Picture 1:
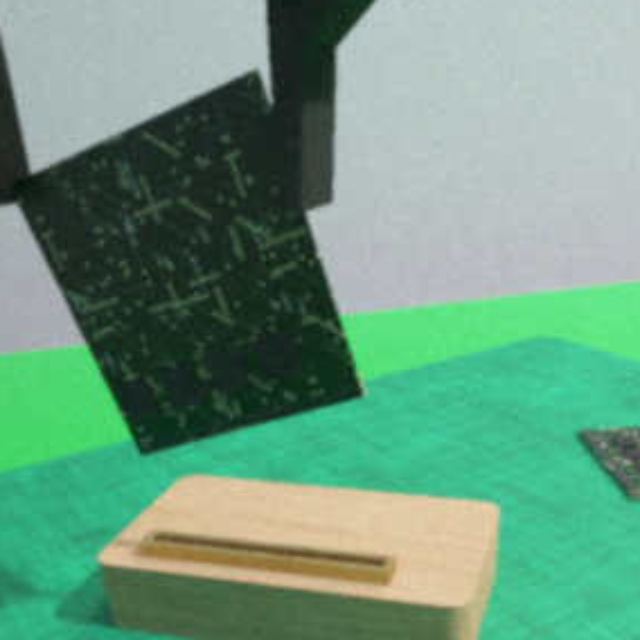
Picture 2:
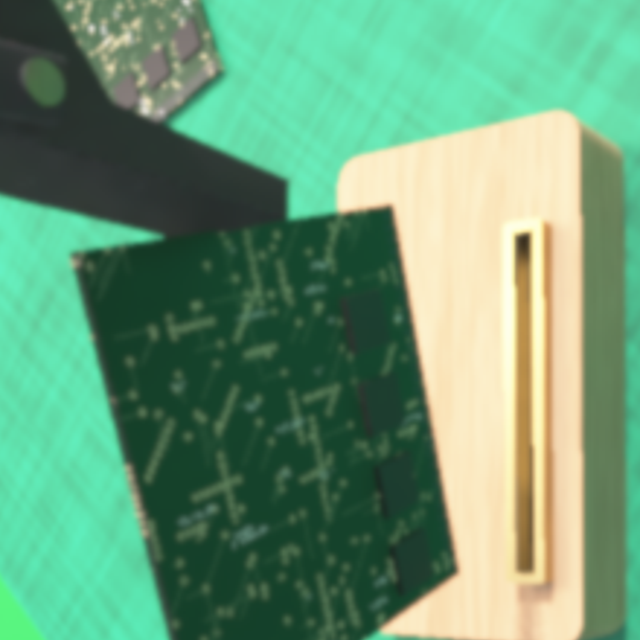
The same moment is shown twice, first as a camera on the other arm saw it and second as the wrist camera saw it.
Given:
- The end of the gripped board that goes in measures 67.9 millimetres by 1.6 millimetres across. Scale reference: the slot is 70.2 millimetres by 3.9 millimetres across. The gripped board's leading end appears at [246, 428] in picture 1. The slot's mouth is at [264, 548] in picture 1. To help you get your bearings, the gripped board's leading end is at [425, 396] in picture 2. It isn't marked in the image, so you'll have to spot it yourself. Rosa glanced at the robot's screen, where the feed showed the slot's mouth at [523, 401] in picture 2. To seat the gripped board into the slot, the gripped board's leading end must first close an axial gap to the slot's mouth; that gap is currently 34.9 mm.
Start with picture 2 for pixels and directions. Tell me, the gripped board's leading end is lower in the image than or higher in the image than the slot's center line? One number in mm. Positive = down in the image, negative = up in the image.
+1.7
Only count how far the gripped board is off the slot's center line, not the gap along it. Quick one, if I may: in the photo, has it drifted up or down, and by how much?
Down, 1.7 mm
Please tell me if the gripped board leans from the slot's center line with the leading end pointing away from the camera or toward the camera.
away
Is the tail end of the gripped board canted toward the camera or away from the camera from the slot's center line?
toward
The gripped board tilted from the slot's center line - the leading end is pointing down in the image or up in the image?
up
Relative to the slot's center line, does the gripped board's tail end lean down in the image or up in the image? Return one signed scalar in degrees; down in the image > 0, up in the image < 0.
+17
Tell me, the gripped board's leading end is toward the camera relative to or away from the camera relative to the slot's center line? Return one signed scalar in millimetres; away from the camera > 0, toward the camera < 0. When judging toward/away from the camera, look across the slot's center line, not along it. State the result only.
+0.6
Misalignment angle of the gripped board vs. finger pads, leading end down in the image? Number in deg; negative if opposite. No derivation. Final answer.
-18
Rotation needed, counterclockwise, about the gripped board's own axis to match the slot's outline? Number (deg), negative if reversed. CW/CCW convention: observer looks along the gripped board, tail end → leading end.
0
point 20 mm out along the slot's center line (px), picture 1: [257, 483]
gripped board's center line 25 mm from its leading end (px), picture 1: [206, 331]
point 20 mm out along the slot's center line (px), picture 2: [473, 394]
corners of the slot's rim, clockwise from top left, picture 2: [514, 233], [531, 231], [533, 571], [516, 571]
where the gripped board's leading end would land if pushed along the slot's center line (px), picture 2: [520, 409]
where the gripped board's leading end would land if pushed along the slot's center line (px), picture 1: [260, 546]
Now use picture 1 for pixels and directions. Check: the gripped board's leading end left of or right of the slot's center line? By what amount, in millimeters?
1.0 mm left
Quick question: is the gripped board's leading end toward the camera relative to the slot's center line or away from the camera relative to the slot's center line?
away
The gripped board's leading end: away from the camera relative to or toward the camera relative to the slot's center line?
away
